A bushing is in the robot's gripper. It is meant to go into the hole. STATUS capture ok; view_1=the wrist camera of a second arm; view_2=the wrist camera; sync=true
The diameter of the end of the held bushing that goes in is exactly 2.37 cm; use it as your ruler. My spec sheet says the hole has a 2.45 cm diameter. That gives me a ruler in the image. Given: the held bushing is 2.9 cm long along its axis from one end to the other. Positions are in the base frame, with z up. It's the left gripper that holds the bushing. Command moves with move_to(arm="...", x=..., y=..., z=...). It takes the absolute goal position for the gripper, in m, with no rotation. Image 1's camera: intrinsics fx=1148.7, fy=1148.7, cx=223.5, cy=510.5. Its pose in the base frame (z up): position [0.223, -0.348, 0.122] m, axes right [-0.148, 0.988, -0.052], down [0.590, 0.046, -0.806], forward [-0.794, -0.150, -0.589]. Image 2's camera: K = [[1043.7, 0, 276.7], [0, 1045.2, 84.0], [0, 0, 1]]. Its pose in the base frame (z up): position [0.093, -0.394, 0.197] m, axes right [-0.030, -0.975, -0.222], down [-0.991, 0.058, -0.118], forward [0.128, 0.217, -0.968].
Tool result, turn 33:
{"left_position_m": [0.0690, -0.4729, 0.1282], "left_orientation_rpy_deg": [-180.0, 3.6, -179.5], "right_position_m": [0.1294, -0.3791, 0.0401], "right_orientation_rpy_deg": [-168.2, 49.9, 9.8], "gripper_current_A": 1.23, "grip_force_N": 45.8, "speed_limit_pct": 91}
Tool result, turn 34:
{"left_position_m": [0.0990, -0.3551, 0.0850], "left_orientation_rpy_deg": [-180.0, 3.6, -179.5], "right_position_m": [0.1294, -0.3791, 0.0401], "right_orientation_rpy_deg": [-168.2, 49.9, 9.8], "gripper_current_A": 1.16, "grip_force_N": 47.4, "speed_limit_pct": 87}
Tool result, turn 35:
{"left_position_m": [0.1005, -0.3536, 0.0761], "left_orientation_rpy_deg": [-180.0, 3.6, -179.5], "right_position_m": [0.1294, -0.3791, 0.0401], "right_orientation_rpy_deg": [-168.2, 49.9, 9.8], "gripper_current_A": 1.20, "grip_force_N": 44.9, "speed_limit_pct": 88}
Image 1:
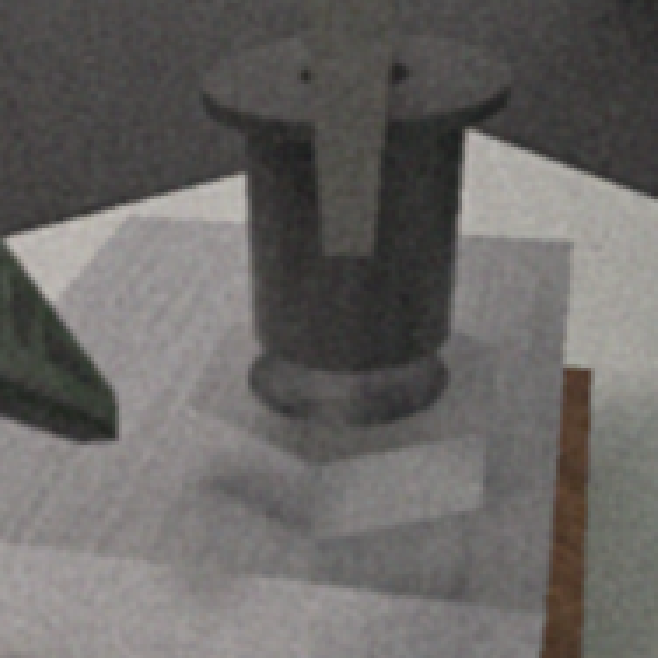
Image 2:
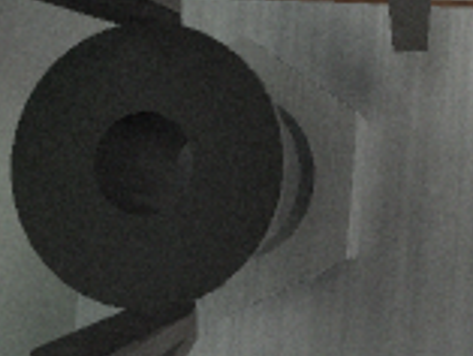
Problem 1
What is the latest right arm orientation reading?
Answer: [-168.2, 49.9, 9.8]

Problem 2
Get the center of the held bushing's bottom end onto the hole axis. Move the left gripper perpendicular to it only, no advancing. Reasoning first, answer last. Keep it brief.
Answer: Now at [0.1005, -0.3536, 0.0761]
Move by [-0.0001, -0.0003, 0.0000]
x: 0.1005 - 0.0001 = 0.1004
y: -0.3536 - 0.0003 = -0.3539
z: 0.0761 + 0.0000 = 0.0761
So: move_to(arm="left", x=0.1004, y=-0.3539, z=0.0761)
